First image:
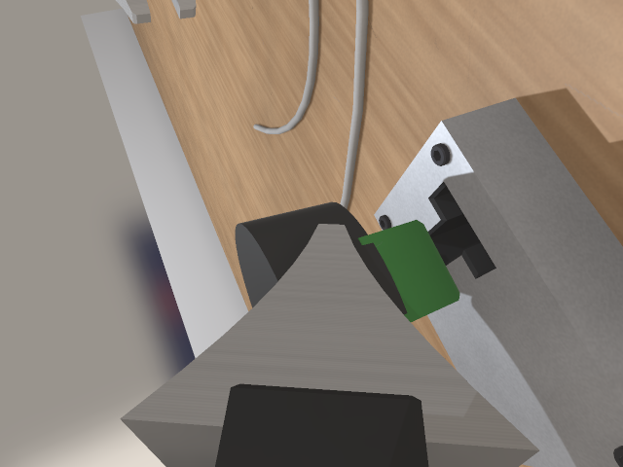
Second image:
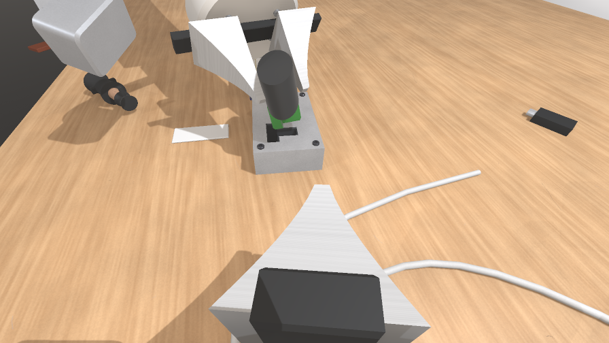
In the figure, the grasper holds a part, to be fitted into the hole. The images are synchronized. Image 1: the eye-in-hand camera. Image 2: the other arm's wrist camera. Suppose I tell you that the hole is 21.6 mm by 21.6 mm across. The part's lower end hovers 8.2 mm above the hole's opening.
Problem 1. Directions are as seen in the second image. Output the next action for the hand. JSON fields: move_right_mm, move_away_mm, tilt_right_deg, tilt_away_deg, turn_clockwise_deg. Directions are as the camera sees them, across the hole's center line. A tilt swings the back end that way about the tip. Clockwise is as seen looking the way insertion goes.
{"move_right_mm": -4.1, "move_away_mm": -3.9, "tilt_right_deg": 11, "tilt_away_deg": 1, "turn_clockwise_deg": -3}
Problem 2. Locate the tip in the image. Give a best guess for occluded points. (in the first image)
(419, 269)
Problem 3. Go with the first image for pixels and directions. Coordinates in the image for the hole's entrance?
(446, 241)
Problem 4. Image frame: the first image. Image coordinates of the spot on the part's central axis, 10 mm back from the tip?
(389, 281)
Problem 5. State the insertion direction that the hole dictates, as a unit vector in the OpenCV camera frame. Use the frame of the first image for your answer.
[0.90, -0.33, 0.28]
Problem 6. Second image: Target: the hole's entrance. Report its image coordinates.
(282, 131)
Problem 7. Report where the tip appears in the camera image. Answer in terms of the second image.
(287, 119)
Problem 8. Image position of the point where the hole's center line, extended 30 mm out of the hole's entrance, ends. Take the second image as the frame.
(281, 96)
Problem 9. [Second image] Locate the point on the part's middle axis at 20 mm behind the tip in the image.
(281, 96)
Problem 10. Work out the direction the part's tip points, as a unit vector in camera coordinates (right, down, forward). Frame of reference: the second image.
[0.14, 0.67, 0.72]
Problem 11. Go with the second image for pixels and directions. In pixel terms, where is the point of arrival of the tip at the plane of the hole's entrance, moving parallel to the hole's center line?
(287, 128)
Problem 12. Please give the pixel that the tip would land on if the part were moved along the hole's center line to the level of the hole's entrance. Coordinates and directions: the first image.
(445, 259)
